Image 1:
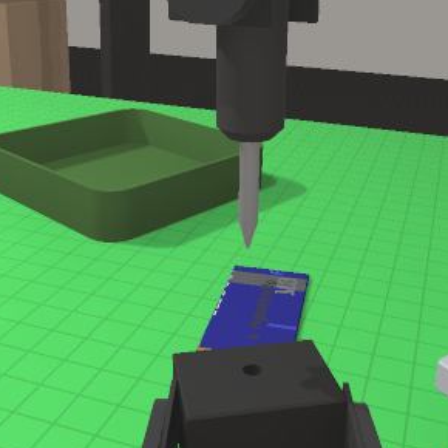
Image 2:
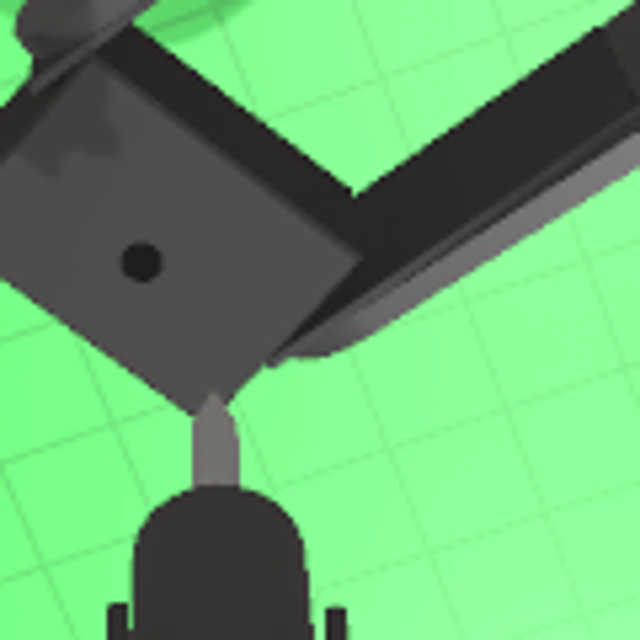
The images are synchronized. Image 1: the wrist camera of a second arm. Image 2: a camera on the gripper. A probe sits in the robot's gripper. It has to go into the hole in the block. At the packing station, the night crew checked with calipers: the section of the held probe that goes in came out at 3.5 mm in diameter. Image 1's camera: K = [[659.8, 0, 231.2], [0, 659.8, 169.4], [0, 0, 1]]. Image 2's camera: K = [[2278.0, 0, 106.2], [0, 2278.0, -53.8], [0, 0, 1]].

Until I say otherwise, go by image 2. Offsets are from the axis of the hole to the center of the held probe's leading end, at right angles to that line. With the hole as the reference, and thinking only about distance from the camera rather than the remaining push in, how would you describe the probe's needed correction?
Further from the camera
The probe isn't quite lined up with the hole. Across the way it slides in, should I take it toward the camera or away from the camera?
away
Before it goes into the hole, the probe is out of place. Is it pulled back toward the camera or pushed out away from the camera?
Pulled back
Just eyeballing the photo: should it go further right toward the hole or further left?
It should go further left.
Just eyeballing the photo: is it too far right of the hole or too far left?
It's too far right.
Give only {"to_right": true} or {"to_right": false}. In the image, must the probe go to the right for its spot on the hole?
{"to_right": false}
